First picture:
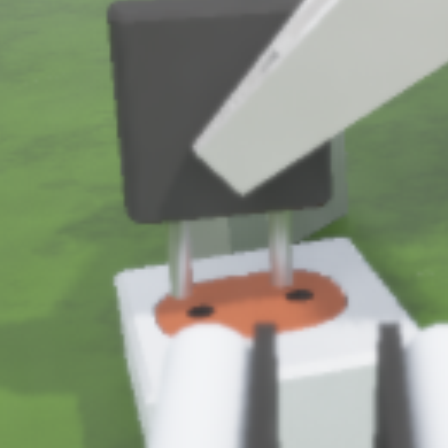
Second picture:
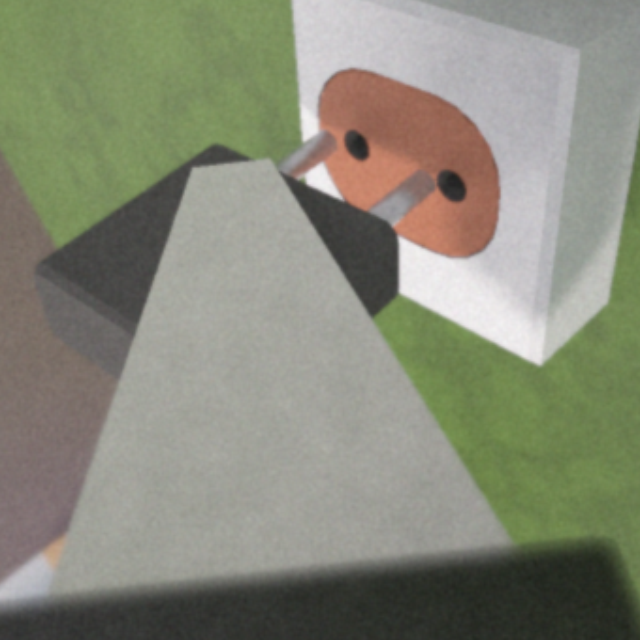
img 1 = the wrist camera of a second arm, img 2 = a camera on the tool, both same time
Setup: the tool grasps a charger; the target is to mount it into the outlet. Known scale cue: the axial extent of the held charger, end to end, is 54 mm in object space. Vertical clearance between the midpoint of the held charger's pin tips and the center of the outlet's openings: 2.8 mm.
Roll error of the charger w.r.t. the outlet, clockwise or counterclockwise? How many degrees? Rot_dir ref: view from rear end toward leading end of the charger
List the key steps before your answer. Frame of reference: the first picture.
Across its leading end, its midline runs from (171, 296) to (292, 283)
Matched to the outlet, that would run from (171, 297) to (292, 282)
So it's rolled about 2° clockwise
Final answer: Clockwise, 2 degrees
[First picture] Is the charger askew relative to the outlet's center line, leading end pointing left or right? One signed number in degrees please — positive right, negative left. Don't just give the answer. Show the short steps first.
Leading end at (232, 290)
50 mm back along its center line: (218, 26)
If it were straight, that would be at (205, 26)
The difference has a component of 12.9 px right
At about 5.83 px/mm, that's 12.9 / 5.83 = 2.2 mm
Its rear end leans asin(2.2 / 50) = 3° that way, so its leading end points left
Final answer: -3
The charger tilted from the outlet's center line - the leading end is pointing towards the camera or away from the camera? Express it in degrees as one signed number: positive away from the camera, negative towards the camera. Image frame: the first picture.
1
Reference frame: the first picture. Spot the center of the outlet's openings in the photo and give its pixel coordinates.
(250, 303)
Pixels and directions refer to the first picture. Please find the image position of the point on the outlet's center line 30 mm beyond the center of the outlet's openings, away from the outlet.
(236, 152)
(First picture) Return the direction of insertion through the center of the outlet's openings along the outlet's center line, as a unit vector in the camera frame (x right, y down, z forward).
[0.06, 0.92, 0.39]
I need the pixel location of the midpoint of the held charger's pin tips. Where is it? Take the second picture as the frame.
(376, 159)
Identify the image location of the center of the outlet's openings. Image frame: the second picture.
(402, 165)
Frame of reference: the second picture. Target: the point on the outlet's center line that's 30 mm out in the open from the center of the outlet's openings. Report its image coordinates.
(268, 259)
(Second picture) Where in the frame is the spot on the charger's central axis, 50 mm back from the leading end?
(145, 338)
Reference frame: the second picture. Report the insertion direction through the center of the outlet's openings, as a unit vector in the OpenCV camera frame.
[0.72, -0.52, 0.45]
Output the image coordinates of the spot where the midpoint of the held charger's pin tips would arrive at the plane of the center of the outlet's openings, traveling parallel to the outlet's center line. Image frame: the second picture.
(387, 151)
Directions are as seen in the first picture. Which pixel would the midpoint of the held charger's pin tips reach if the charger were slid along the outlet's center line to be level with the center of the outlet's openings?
(233, 303)
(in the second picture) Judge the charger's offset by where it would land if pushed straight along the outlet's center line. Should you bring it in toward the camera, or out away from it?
In toward the camera
